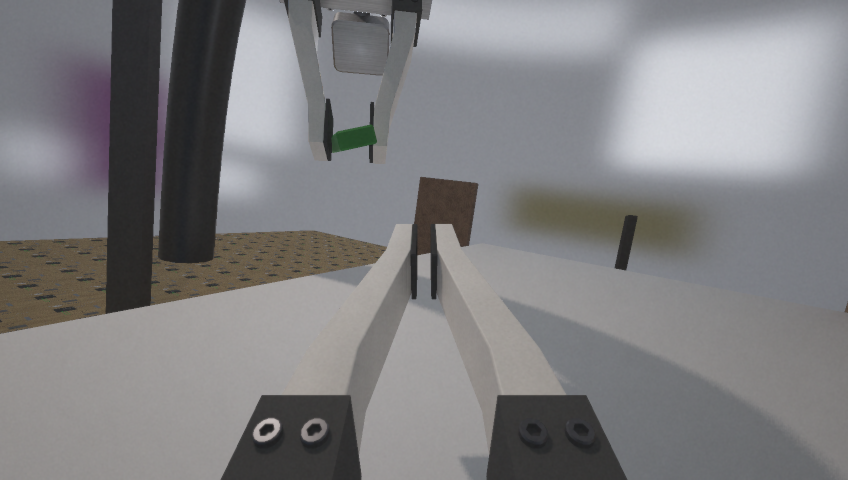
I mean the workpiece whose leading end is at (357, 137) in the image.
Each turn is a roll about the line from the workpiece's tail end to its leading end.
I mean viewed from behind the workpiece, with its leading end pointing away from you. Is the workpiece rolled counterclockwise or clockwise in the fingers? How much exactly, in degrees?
Clockwise, 16 deg
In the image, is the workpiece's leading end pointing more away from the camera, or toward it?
Toward
